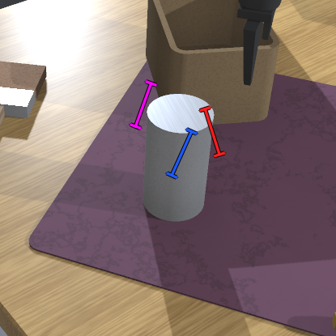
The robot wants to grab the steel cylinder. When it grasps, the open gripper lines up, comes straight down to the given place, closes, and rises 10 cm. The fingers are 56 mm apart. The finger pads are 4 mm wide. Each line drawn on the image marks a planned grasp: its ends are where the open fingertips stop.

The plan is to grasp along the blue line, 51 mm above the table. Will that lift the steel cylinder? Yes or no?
Yes
